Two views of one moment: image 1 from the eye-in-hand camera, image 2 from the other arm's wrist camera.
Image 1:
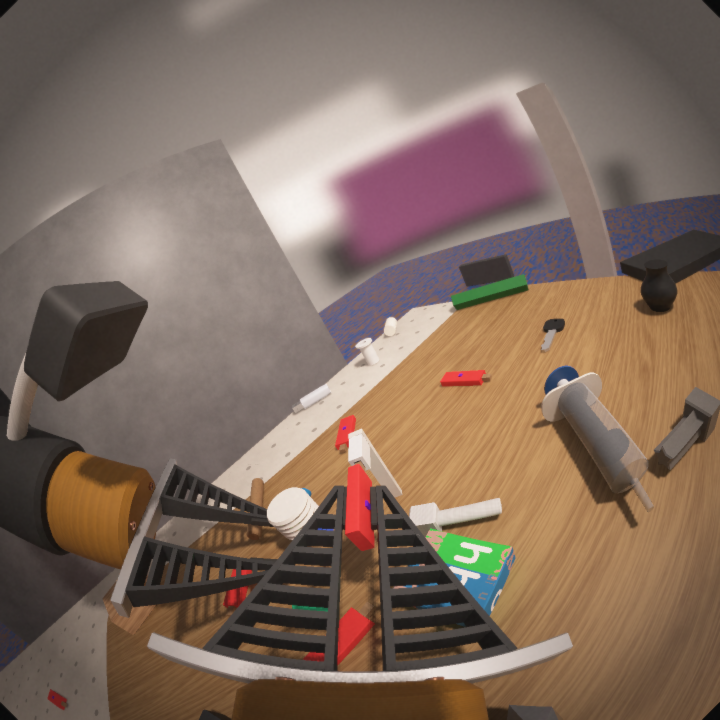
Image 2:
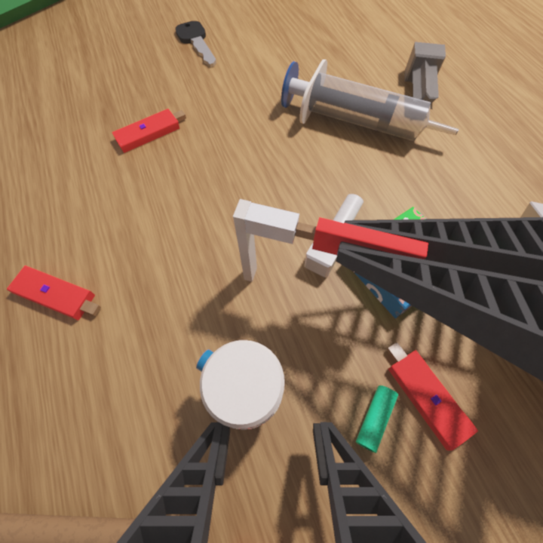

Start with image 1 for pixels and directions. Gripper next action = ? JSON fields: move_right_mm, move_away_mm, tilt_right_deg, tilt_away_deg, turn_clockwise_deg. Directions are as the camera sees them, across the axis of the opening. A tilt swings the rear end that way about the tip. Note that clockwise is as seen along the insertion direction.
{"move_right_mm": -0.3, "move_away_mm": 0.0, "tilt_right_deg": 0, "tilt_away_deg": 0, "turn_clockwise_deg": 0}
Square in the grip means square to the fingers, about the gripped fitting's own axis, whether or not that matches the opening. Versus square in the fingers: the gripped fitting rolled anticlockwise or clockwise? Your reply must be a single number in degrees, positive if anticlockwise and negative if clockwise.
27
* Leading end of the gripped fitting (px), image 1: (360, 465)
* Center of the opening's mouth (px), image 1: (359, 465)
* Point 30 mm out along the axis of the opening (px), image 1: (360, 514)
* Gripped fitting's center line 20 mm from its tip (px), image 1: (360, 496)
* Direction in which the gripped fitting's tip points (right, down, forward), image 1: [0.00, -0.39, 0.92]
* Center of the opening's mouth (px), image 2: (295, 229)
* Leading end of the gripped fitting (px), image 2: (296, 229)
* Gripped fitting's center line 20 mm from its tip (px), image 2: (352, 242)
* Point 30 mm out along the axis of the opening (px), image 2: (381, 249)
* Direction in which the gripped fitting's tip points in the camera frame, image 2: [-0.96, -0.25, 0.12]
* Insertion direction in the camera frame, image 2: [-0.96, -0.25, 0.12]
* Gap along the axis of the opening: 0 mm
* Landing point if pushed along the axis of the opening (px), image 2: (296, 229)
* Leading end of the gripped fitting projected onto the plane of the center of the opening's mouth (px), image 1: (360, 465)
